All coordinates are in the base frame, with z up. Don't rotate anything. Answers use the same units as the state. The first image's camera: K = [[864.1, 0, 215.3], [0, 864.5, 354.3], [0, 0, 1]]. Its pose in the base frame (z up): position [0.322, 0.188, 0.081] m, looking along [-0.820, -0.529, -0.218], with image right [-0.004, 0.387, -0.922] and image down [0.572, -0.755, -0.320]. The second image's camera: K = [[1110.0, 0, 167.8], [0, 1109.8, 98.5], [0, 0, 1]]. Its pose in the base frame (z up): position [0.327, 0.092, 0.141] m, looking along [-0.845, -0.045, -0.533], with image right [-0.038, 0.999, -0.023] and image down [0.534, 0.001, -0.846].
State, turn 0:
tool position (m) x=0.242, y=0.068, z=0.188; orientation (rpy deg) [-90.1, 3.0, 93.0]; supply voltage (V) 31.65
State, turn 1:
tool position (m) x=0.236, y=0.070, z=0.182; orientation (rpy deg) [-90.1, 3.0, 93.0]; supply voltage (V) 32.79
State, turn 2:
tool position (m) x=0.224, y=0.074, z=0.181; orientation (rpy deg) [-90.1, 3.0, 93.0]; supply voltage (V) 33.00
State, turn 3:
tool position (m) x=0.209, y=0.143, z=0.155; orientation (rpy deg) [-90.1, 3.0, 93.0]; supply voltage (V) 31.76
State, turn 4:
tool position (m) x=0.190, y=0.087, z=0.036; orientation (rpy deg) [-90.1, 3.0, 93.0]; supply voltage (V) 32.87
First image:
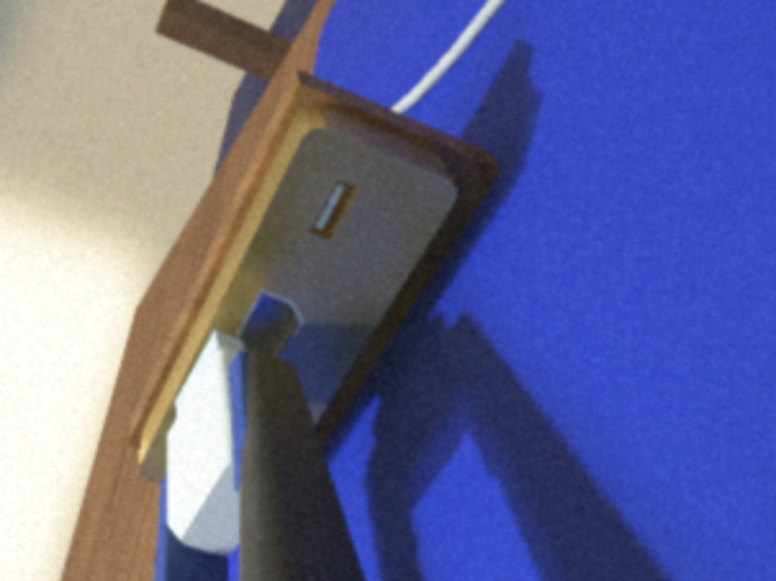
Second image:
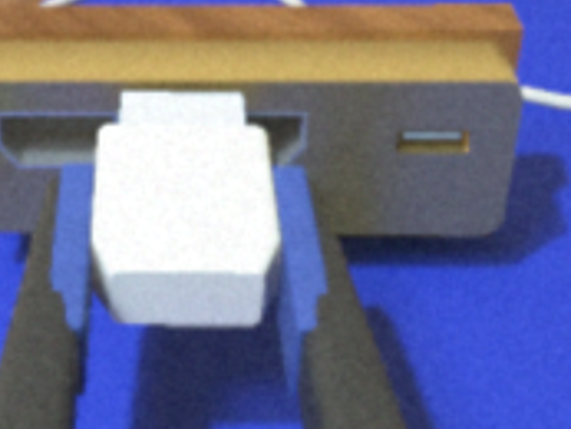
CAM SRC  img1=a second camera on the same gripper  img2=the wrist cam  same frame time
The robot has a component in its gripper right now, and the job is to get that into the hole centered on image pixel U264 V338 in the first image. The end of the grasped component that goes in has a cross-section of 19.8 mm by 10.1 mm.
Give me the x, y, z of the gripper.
x=0.190, y=0.087, z=0.036

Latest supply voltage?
32.87 V

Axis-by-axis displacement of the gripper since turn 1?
x=-0.046, y=0.017, z=-0.146

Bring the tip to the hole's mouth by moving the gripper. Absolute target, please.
x=0.187, y=0.098, z=0.029
